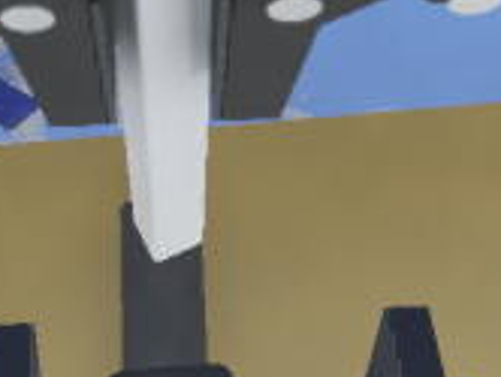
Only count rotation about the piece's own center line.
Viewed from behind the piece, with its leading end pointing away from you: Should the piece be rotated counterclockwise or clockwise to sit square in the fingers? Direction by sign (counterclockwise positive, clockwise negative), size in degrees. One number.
-23
